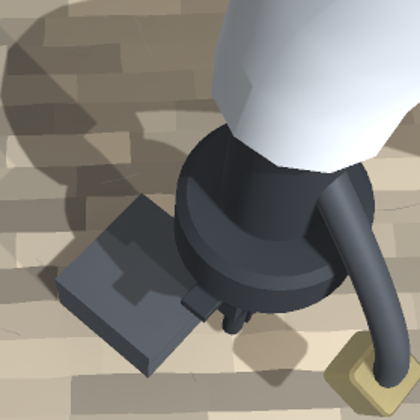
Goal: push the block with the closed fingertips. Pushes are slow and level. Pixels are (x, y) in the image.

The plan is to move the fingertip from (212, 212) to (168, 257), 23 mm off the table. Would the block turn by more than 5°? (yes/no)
no
